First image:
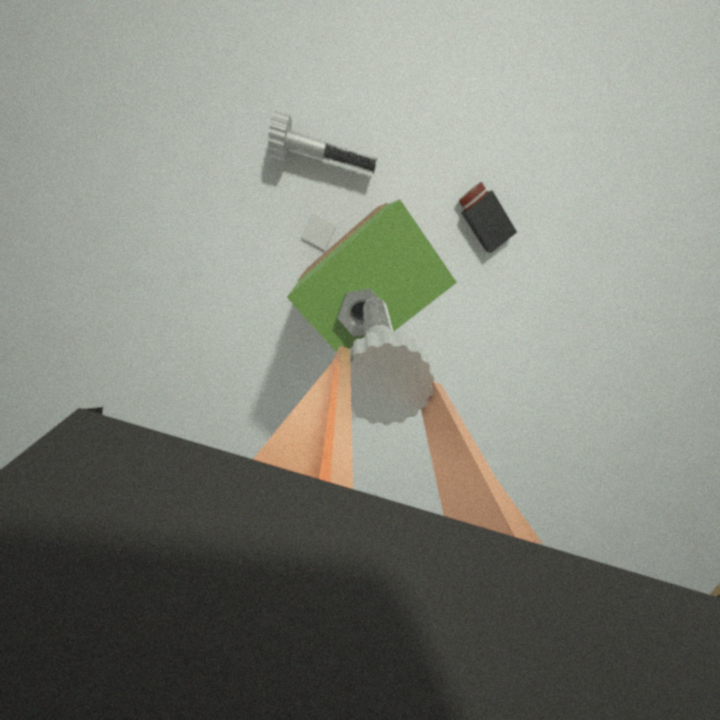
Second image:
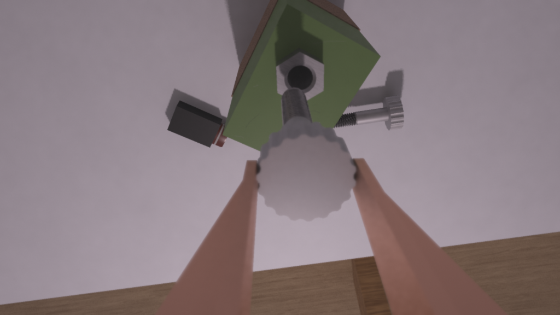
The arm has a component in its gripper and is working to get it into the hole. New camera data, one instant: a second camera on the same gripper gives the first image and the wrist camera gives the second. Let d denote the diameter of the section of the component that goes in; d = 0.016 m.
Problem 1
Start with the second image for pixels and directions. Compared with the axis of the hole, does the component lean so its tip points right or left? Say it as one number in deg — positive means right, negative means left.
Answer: -1.0
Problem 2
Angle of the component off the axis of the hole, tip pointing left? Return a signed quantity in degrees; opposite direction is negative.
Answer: +1.0
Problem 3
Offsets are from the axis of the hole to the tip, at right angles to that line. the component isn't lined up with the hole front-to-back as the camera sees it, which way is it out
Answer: back, away from the camera
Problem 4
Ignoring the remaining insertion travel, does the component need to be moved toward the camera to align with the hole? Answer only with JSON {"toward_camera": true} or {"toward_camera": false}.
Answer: {"toward_camera": true}
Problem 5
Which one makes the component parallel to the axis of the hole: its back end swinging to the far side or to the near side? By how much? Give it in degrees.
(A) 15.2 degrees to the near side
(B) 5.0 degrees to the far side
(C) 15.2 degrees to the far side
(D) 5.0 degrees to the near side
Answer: B
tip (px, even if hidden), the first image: (375, 308)
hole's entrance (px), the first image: (362, 313)
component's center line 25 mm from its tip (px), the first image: (376, 321)
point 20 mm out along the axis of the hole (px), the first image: (363, 321)
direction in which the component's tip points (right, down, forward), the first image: [-0.02, -0.45, 0.89]
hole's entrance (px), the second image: (300, 79)
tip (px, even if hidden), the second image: (293, 99)
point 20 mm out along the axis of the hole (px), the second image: (302, 90)
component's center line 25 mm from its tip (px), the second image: (295, 112)
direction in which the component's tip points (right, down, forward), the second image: [-0.02, -0.45, 0.89]
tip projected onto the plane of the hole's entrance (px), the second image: (292, 92)
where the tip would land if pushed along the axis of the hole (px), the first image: (373, 304)
